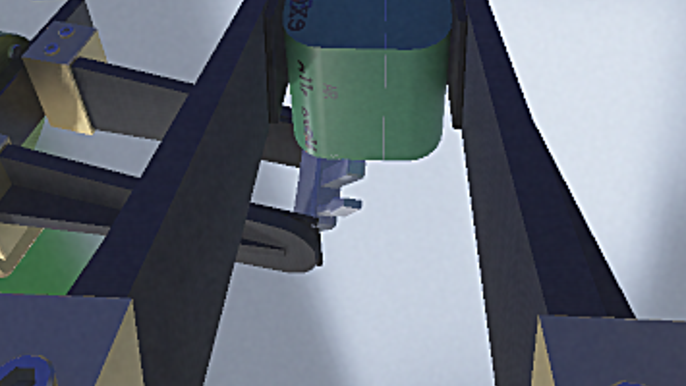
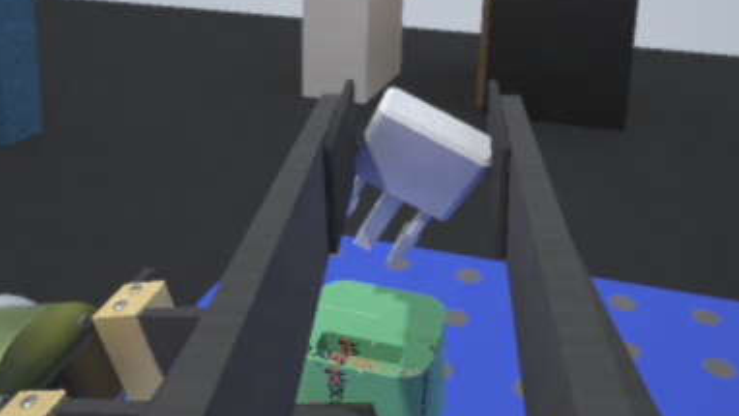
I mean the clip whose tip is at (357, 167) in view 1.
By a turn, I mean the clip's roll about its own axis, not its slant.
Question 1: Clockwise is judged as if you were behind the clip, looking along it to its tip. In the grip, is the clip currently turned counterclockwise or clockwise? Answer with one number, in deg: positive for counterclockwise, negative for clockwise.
-17
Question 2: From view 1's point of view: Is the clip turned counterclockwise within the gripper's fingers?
Yes
